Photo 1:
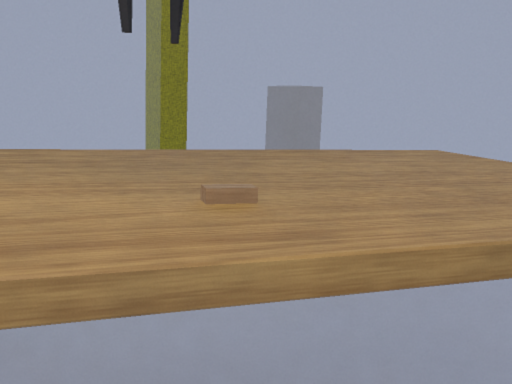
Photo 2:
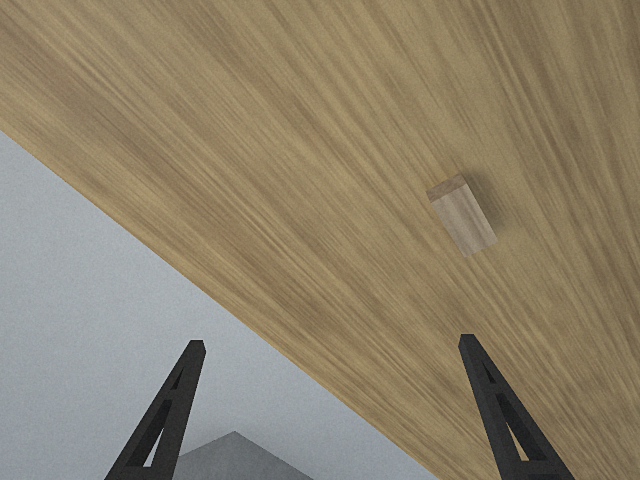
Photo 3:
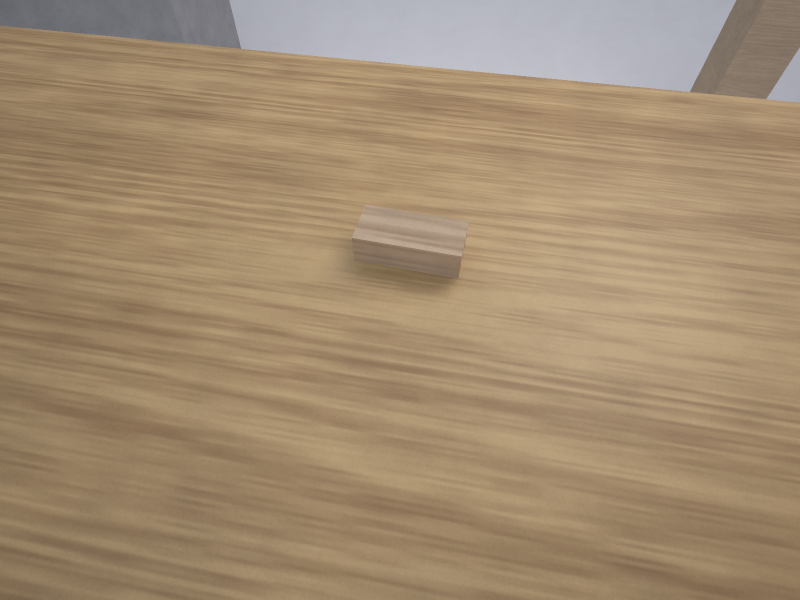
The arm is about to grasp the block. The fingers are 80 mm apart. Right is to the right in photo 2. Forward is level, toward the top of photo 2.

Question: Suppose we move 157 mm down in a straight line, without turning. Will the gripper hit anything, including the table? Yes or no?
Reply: Yes
